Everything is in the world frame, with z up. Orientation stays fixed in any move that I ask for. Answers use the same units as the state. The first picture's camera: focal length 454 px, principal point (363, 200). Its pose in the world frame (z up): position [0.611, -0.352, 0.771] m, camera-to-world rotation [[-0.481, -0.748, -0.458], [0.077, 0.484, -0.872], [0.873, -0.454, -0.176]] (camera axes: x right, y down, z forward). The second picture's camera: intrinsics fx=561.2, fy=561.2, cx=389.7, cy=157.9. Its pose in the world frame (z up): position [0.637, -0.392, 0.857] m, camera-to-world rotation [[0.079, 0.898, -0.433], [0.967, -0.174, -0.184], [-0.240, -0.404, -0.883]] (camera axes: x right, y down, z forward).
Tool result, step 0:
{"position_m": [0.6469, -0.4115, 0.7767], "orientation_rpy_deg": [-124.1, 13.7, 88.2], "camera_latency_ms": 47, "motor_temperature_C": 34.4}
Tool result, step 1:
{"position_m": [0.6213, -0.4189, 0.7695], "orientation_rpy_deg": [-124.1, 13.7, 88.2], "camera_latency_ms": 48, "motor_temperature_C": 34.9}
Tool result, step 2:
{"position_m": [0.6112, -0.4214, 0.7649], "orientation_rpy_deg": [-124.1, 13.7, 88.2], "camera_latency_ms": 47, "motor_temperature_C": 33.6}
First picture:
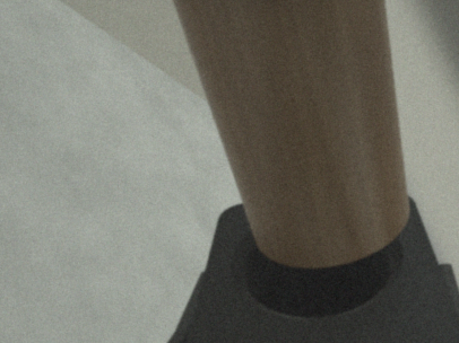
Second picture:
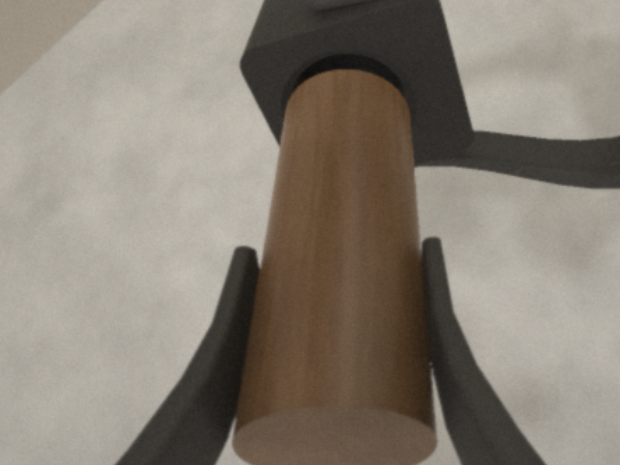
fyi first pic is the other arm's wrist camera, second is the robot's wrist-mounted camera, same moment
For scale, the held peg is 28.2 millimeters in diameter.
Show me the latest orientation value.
[-124.1, 13.7, 88.2]
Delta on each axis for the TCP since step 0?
[-0.0357, -0.0099, -0.0118]
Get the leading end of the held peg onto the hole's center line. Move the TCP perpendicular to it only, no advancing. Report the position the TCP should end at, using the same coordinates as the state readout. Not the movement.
[0.6127, -0.4224, 0.7621]
